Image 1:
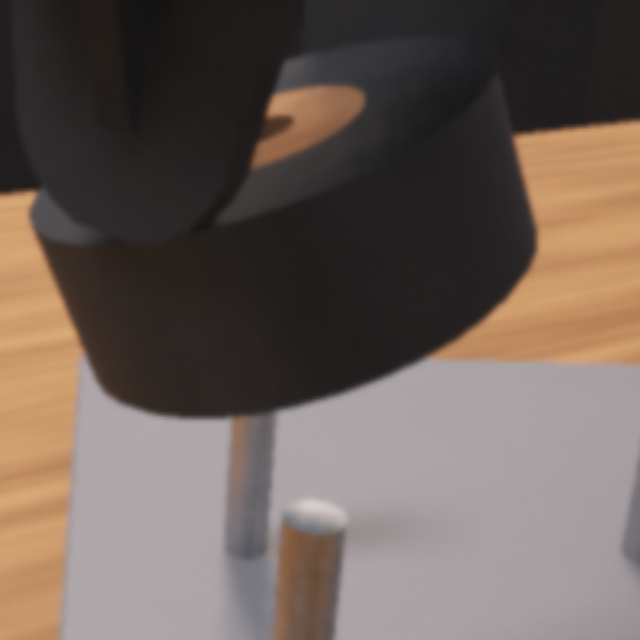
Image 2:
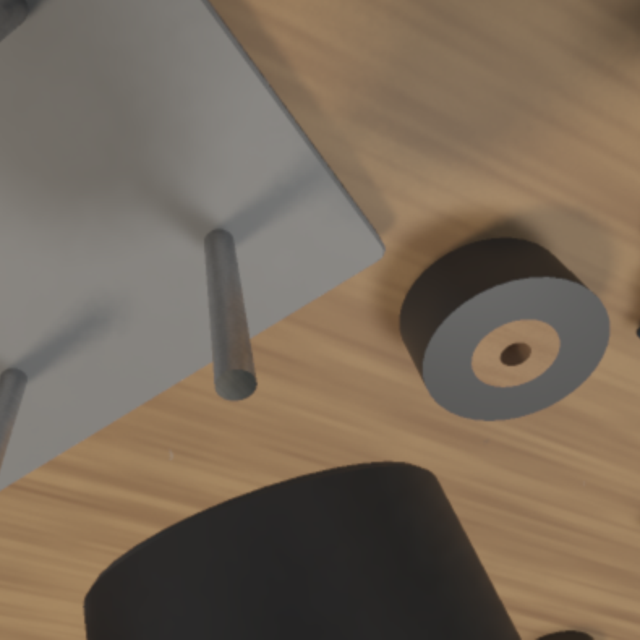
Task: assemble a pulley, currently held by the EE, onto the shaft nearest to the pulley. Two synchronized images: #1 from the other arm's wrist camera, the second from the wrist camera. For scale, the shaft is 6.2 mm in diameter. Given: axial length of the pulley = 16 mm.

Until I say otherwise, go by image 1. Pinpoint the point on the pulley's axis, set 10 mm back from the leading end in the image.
(277,197)
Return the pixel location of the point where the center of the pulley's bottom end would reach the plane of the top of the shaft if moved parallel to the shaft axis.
(293,518)
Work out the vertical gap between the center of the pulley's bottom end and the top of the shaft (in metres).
0.0222 m
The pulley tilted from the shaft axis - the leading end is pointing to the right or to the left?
right
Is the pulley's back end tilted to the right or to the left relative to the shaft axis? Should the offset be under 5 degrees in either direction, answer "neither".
left
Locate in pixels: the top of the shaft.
(314,517)
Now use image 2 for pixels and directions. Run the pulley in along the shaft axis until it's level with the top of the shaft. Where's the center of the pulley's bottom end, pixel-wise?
(245,392)
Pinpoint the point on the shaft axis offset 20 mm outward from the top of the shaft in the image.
(251,516)
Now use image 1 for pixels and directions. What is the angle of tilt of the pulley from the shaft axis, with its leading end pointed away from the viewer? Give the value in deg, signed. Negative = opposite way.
3
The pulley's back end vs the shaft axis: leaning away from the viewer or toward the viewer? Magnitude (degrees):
toward, 3 degrees
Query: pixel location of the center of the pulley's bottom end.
(311,299)
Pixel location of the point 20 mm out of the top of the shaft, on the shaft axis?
(332,322)
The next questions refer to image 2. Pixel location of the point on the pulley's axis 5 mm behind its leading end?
(281,594)
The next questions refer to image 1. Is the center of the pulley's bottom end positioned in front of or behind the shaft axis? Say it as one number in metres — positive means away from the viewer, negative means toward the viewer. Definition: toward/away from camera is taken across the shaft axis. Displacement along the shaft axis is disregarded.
-0.0006
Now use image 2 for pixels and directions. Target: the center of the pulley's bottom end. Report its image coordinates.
(265,543)
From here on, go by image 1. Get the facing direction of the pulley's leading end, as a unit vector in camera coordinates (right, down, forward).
[0.32, 0.85, 0.42]
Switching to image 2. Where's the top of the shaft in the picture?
(235,385)
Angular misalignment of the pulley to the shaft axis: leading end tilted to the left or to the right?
left
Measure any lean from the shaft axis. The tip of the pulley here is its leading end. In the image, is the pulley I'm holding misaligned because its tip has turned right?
No
